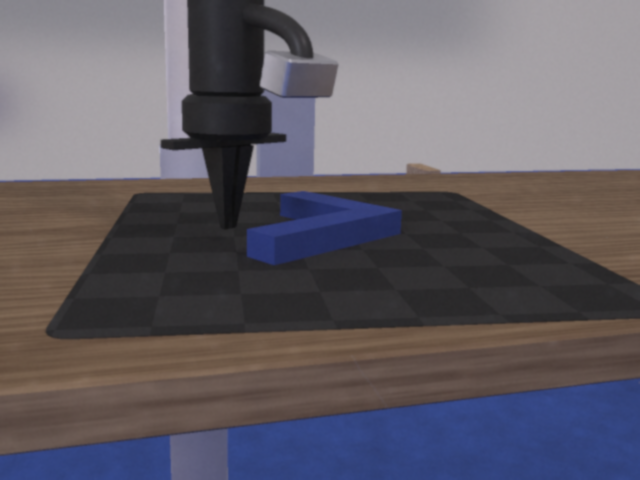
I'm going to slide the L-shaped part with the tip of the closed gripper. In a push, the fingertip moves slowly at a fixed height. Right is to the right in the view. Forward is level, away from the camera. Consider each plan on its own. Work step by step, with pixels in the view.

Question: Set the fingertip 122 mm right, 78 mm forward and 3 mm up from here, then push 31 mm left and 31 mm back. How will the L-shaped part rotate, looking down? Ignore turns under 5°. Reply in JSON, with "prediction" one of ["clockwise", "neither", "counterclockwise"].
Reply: Center of mass: (328, 222)
Path: (385, 207) to (351, 214)
The line of the push goes through the center of mass.
That leaves almost no lever to turn it.
Answer: {"prediction": "neither"}

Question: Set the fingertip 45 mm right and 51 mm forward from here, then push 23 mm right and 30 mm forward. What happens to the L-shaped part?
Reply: Center of mass: (328, 222)
Path: (293, 214) to (321, 207)
Looking along the push, its line passes 36 mm left of the center of mass.
Pushing on the left turns it clockwise.
Answer: It slides, and turns clockwise by about 10° (seen from above).

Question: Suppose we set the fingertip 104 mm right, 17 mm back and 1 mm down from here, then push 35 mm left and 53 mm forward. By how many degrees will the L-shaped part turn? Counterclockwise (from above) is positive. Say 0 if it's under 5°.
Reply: Center of mass: (328, 222)
Path: (372, 238) to (322, 220)
Looking along the push, its line passes 1 mm right of the center of mass.
That leaves almost no lever to turn it.
Answer: 0

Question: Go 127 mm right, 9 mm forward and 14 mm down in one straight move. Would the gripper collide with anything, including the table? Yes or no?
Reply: Path of the gripper's tip: (228, 228) to (400, 247)
Height above the table: 10 mm to -4 mm
After 53 mm, a finger hits the L-shaped part at (307, 217).
Answer: Yes

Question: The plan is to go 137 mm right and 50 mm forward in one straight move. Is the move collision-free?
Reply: Path of the gripper's tip: (228, 228) to (408, 218)
Height above the table: 10 mm to 10 mm
After 83 mm, a finger hits the L-shaped part at (345, 210).
Answer: No

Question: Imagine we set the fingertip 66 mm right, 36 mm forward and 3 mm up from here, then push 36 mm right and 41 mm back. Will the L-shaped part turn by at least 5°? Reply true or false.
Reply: Center of mass: (328, 222)
Path: (319, 216) to (369, 229)
Looking along the push, its line passes 1 mm left of the center of mass.
That leaves almost no lever to turn it.
Answer: false
